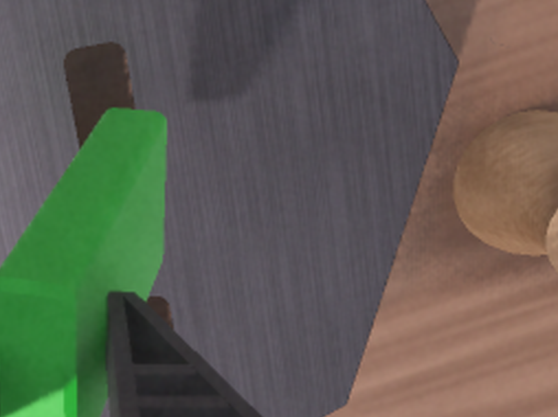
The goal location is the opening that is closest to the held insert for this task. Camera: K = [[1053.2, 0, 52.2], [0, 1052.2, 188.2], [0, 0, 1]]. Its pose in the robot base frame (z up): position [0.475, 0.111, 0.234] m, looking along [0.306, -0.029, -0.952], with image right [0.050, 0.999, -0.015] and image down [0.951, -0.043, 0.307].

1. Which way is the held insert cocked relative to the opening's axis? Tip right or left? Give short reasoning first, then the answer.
Tip at [135, 186]
50 mm back along its center line: [51, 349]
If it were straight, that would be at [159, 312]
The difference has a component of 106.6 px left
At about 8.11 px/mm, that's 106.6 / 8.11 = 13.1 mm
Its tail end leans asin(13.1 / 50) = 15° that way, so its tip points right
Answer: right

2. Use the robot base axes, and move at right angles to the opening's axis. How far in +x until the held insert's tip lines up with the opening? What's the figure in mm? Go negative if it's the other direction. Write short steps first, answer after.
Move right ≈ -3.6 mm, along [0.05, 1.00, 0.00]
Move down in the image ≈ -1.3 mm, along [1.00, -0.05, 0.00]
x: -3.6 × 0.05 + -1.3 × 1.0 = -1.5 mm
Answer: -1.5

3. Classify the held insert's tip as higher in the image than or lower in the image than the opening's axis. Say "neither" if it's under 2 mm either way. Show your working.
Tip at [135, 186], opening at [105, 118]
Gap along the axis ≈ 41.4 mm
Pushed straight in, it lands at [123, 124]
Its miss has a component of 6.3 px down in the image
Scale that way ≈ 4.76 px/mm
Offset = 6.3 / 4.76 = 1.3 mm
Answer: neither

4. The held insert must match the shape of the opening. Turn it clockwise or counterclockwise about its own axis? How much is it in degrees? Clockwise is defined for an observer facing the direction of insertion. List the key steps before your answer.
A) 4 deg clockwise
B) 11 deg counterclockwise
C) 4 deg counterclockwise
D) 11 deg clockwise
Across its tip, its midline runs from [111, 184] to [159, 189]
Matched to the opening, that would run from [111, 188] to [158, 185]
So it's rolled about 11° clockwise
Answer: B

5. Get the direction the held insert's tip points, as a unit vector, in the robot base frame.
[-0.11, 0.27, -0.96]

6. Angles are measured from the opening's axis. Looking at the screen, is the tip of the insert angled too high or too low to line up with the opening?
Too high

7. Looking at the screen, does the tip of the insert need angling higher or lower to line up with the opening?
Lower

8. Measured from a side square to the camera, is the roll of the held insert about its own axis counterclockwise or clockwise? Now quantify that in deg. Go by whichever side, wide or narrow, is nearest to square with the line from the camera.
counterclockwise, 24 deg

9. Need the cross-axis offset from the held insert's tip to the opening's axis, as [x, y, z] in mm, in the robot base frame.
[-1.5, -3.5, 0.0]

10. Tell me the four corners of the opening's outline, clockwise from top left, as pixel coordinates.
[60, 51], [123, 39], [148, 183], [88, 193]

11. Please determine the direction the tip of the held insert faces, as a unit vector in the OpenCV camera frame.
[0.28, -0.41, 0.87]

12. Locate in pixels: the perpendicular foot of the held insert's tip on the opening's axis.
[113, 179]
